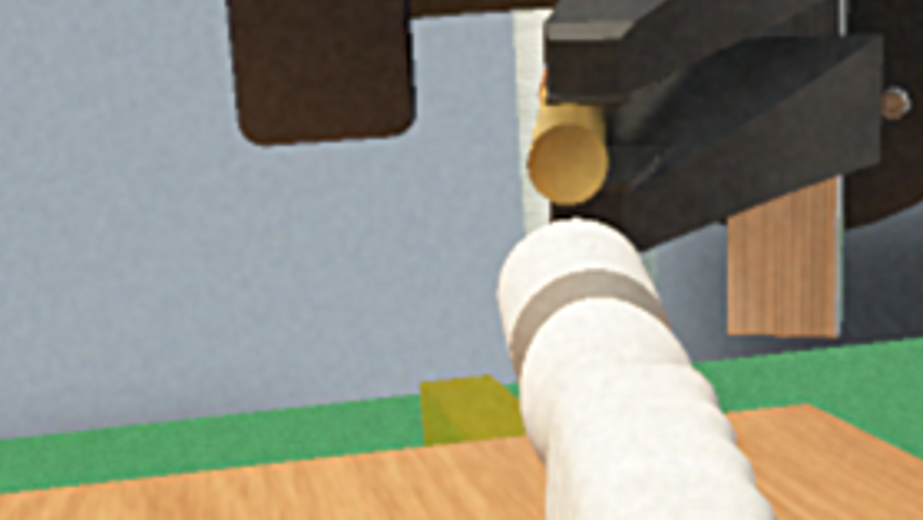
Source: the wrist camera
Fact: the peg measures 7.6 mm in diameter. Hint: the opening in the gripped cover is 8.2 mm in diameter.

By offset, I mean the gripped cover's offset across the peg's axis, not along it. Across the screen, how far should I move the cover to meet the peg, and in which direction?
1.0 mm to the left
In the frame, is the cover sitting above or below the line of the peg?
Below
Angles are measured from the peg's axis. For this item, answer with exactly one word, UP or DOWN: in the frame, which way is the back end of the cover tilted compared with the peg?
DOWN
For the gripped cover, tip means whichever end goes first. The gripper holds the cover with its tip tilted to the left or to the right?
The tip is tilted to the left.
